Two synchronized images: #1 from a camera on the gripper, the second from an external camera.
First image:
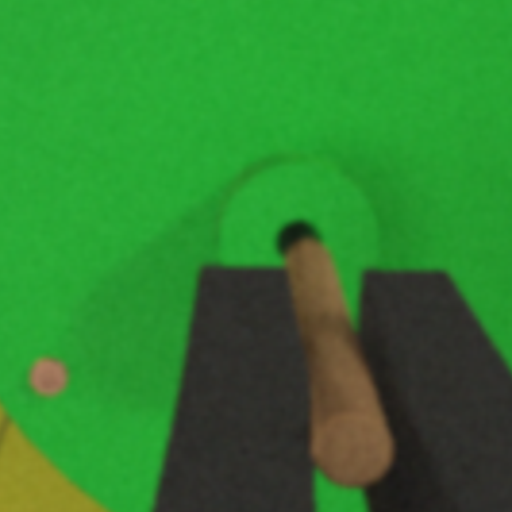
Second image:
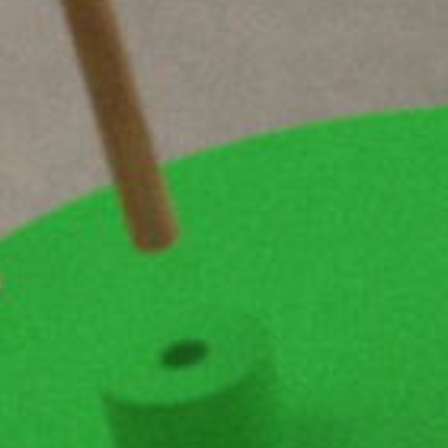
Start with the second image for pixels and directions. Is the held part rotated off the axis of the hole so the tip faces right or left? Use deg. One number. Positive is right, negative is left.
2
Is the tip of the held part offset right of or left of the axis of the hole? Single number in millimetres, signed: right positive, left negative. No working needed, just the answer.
0.1
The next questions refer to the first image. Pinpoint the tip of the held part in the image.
[308, 263]
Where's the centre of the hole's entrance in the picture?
[298, 243]
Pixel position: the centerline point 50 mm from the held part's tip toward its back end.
[333, 372]
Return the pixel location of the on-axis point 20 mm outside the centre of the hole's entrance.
[312, 273]
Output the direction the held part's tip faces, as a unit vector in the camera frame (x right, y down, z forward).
[0.06, -0.15, 0.99]
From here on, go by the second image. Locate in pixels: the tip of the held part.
[156, 242]
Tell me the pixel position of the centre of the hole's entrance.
[182, 353]
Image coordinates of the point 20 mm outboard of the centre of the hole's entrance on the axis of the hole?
[143, 194]
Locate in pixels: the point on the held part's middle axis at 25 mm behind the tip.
[96, 37]
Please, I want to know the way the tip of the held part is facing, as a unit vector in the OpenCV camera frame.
[0.11, 0.87, 0.49]
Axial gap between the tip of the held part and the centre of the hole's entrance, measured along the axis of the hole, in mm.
14.0 mm
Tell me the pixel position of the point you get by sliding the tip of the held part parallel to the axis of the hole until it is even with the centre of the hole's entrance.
[183, 353]
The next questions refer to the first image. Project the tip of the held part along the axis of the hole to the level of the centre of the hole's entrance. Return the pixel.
[299, 243]
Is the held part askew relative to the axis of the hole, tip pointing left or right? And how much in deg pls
right, 2°
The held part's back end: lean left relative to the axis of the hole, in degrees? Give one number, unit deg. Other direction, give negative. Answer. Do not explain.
2
